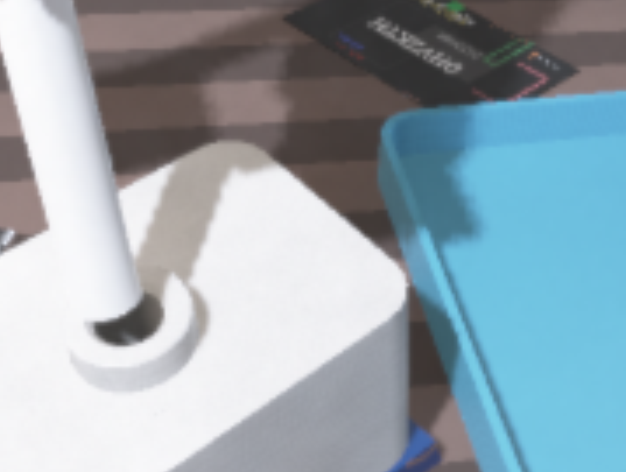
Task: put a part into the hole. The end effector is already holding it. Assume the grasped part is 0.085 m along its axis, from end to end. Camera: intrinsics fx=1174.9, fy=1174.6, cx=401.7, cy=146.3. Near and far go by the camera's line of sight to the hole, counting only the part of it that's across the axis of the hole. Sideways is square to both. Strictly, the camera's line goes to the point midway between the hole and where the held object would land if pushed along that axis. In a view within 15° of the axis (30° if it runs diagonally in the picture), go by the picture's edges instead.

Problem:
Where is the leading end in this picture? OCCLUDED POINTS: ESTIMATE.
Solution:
[107, 304]

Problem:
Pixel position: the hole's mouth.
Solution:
[127, 313]

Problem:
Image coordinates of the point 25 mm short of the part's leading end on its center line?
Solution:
[75, 175]

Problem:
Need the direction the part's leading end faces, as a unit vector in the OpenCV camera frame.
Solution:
[0.10, 0.89, 0.44]

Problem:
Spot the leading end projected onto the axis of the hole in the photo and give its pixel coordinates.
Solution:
[122, 293]

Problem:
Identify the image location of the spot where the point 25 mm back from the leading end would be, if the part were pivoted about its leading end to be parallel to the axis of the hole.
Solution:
[79, 200]

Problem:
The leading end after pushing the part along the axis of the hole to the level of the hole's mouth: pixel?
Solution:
[113, 324]

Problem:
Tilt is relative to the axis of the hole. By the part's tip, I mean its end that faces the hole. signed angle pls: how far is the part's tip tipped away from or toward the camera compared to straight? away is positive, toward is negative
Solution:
-17°

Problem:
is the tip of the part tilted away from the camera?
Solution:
no

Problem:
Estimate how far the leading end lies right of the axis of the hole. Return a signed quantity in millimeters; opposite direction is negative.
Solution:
-3

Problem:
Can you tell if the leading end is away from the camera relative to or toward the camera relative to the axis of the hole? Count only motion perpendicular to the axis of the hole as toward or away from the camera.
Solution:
toward
